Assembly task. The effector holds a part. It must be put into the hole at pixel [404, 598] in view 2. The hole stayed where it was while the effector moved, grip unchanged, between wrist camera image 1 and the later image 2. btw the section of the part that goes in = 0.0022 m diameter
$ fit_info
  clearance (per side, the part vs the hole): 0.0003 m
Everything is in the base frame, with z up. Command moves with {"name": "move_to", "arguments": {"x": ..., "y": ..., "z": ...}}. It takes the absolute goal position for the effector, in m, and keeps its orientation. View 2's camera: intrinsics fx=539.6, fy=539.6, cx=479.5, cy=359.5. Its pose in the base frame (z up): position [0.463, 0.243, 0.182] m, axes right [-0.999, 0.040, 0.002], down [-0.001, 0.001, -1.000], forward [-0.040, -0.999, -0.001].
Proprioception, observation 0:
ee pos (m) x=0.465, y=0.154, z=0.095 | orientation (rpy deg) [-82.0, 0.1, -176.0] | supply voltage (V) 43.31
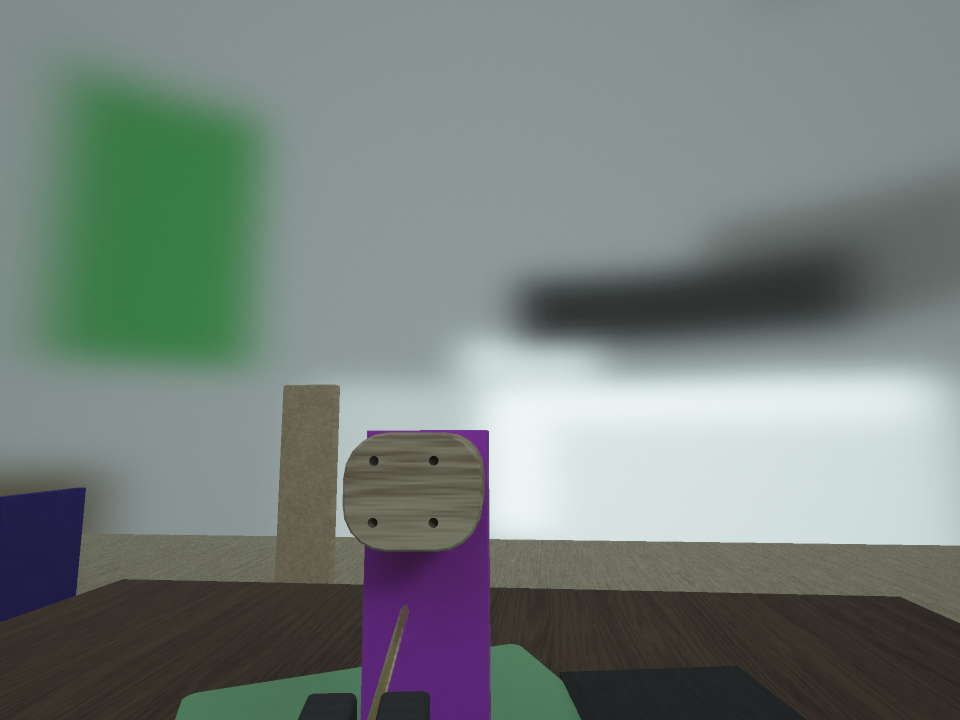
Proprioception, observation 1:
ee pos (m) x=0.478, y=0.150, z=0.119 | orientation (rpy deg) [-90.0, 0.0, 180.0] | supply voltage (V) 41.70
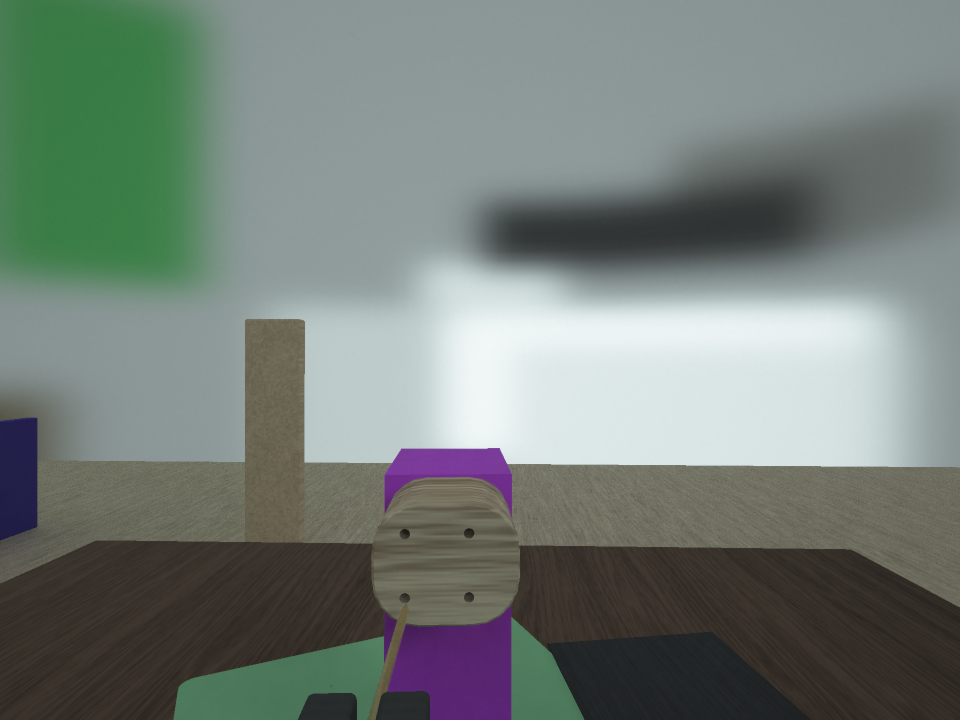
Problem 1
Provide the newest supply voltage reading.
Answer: 41.70 V
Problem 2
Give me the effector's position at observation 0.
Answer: x=0.465, y=0.154, z=0.095
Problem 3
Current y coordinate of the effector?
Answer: 0.150 m
